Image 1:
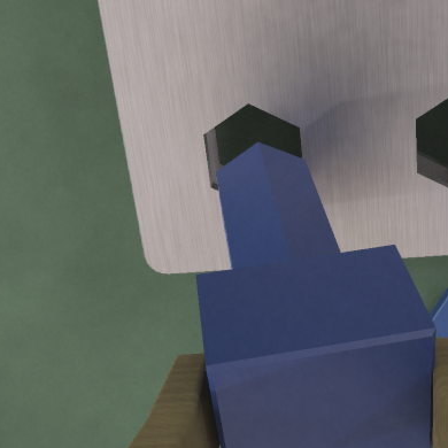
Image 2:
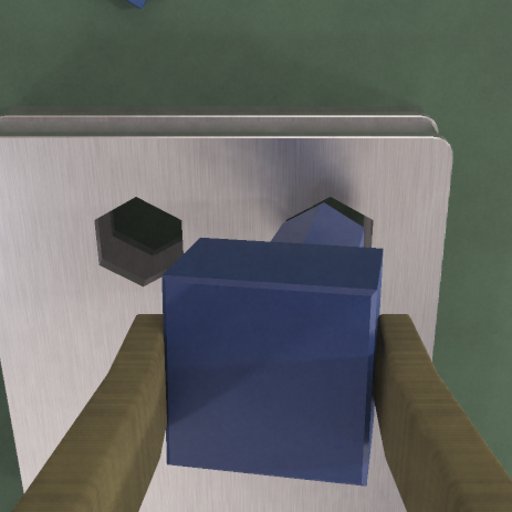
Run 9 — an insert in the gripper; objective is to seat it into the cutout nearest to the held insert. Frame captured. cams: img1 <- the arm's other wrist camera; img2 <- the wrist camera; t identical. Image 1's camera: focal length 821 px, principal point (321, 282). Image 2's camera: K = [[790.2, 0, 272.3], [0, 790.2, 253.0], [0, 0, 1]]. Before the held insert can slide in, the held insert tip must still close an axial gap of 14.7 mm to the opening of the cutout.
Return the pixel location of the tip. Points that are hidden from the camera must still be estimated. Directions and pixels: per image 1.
(263, 188)

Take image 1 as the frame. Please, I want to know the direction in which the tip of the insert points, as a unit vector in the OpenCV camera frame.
[-0.18, -0.56, 0.81]

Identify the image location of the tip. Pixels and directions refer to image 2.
(322, 248)

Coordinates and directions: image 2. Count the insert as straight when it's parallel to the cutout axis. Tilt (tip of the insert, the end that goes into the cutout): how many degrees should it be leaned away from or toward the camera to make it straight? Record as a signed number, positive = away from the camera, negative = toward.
-11°

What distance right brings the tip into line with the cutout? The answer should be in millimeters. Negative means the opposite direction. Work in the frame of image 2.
2

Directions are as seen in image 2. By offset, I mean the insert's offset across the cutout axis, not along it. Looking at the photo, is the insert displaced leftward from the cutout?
Yes

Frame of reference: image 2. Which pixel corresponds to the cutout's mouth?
(328, 242)

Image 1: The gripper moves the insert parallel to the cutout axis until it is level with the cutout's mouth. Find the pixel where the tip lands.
(266, 172)

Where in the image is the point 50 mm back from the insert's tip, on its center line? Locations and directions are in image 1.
(289, 284)

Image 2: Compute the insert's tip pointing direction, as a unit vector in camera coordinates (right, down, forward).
[0.17, -0.27, 0.95]

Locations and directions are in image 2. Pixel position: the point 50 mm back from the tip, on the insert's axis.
(300, 299)

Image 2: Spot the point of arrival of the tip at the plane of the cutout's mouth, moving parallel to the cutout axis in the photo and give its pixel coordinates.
(319, 229)

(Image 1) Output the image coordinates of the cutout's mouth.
(254, 158)

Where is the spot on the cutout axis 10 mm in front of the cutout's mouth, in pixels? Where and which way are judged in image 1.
(252, 168)

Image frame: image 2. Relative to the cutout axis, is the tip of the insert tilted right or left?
right

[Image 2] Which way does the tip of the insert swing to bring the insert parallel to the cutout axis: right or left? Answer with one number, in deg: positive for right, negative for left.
-8

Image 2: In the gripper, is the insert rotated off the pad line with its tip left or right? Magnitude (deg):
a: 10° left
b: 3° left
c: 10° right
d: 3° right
c

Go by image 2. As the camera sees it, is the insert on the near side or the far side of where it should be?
the near side

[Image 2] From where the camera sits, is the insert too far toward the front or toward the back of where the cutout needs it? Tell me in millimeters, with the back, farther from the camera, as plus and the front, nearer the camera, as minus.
-5 mm

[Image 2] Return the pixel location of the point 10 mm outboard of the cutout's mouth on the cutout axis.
(330, 255)
